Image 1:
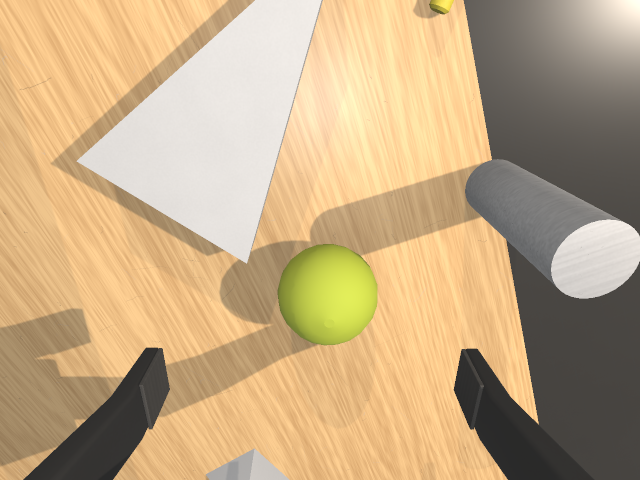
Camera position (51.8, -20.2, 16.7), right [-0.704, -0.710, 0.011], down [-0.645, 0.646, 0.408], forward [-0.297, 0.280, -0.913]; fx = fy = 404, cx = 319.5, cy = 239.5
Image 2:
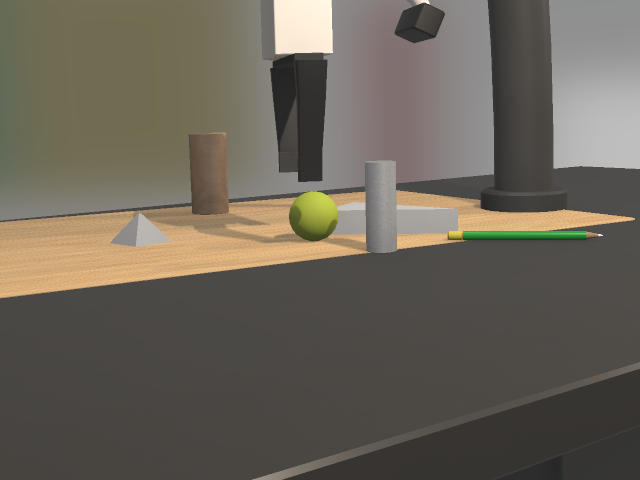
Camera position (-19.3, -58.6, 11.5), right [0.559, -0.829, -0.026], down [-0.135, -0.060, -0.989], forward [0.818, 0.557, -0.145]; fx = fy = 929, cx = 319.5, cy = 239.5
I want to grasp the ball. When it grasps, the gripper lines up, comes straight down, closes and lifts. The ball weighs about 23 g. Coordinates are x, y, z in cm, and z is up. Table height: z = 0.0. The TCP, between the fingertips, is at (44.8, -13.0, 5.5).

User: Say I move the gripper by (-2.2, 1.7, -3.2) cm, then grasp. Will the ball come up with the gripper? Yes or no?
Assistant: No

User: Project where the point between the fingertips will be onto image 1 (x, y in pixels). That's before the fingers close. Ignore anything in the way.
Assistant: (320, 366)

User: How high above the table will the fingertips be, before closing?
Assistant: 2.3 cm

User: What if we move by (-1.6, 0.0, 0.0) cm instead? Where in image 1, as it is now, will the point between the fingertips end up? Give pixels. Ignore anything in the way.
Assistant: (343, 392)

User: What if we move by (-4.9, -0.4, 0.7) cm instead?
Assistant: (413, 450)

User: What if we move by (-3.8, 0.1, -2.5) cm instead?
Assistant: (373, 378)

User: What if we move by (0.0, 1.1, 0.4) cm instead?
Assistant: (290, 394)

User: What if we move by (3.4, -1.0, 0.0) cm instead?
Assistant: (260, 293)

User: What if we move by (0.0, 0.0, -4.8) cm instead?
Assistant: (313, 296)

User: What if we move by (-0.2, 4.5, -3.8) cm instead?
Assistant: (250, 368)
